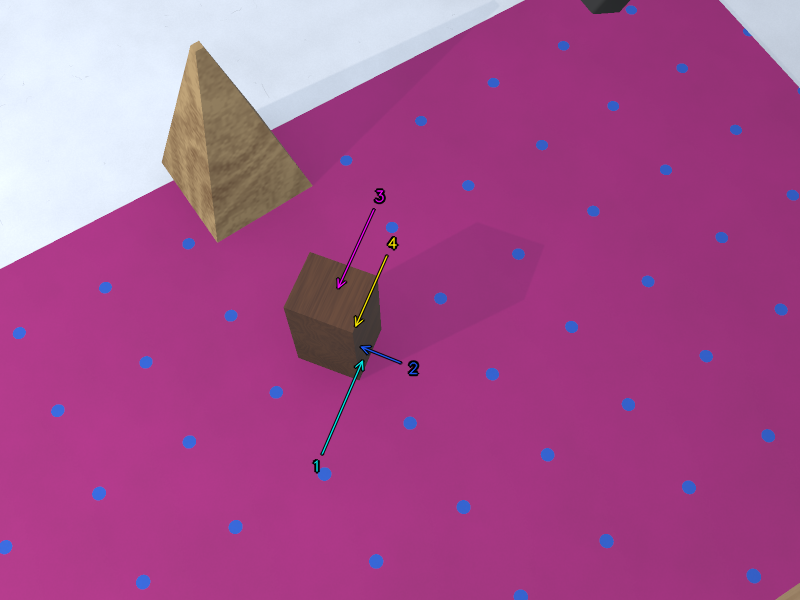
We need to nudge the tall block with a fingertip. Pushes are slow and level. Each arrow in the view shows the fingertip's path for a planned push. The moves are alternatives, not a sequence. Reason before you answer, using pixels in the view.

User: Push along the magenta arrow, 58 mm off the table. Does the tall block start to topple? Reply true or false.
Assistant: Center of mass: (335, 319)
Path: (373, 209) to (338, 287)
The push is 58 mm up, and the edge of the base is 14 mm past the center of mass.
Tipping takes table friction over about 0.2, and most tables have more.
Answer: true

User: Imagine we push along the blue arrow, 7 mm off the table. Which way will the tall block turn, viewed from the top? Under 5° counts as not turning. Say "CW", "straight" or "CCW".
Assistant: Center of mass: (335, 319)
Path: (400, 362) to (361, 347)
The line of the push goes through the center of mass.
That leaves almost no lever to turn it.
Answer: straight
